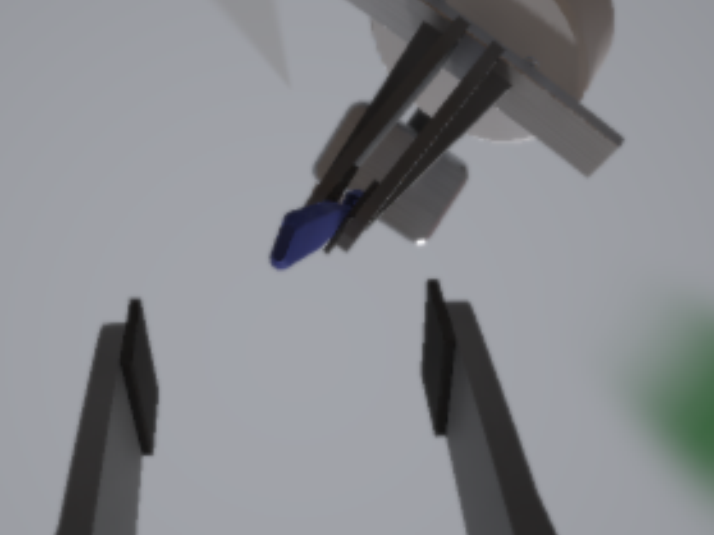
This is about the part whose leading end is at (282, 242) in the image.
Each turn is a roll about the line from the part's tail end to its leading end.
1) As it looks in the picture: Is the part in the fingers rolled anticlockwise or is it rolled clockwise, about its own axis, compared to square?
anticlockwise
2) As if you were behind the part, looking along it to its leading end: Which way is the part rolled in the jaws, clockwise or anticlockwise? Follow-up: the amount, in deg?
15° clockwise
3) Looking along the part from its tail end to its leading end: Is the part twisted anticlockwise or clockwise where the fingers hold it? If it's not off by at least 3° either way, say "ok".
clockwise
